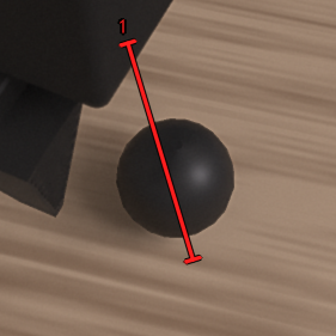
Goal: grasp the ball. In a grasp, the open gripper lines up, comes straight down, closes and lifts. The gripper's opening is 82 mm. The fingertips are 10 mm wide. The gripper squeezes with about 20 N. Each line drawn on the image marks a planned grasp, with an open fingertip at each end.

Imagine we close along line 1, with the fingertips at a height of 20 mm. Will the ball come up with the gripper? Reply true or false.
true
